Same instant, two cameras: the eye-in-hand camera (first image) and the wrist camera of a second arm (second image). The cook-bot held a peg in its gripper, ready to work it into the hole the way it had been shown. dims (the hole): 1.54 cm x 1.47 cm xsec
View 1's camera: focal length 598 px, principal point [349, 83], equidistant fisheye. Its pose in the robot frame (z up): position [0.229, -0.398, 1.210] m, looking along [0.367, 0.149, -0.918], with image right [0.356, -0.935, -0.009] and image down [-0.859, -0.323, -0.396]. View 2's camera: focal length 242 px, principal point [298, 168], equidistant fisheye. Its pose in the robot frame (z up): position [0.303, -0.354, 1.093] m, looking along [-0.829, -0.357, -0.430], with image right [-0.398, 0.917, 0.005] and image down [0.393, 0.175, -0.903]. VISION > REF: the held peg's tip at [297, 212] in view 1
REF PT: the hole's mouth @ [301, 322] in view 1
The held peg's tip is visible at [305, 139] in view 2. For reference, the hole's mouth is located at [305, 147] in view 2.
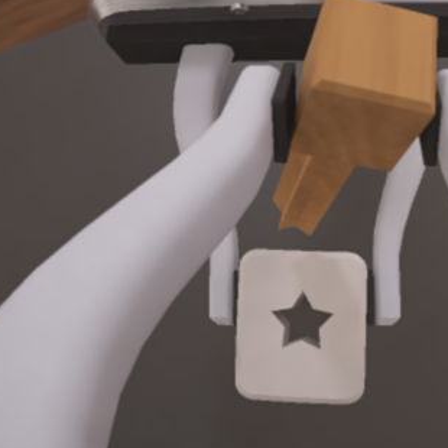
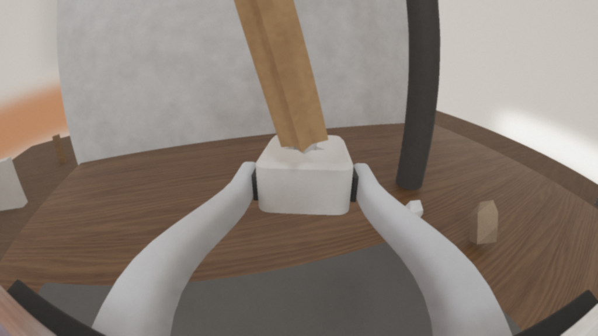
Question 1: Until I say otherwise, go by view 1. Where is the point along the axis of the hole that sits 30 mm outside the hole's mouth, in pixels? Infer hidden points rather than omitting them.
[289, 330]
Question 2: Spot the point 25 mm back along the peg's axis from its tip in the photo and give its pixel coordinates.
[317, 171]
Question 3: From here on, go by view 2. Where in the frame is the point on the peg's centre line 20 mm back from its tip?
[284, 64]
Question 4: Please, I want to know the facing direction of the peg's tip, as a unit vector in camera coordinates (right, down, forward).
[0.25, 0.81, 0.53]
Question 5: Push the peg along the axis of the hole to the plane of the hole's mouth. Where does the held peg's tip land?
[304, 175]
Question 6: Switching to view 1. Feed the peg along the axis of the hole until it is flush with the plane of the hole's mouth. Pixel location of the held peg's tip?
[300, 217]
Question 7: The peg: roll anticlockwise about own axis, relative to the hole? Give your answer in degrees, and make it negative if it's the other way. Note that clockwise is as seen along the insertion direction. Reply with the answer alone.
-6
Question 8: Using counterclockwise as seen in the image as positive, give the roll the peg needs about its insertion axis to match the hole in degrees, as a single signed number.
6
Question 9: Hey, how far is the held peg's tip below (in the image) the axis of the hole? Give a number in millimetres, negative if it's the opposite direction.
-26
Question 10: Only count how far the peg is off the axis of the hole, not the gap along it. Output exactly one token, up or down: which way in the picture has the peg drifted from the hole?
up
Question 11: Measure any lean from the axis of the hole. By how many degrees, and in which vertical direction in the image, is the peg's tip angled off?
11° down
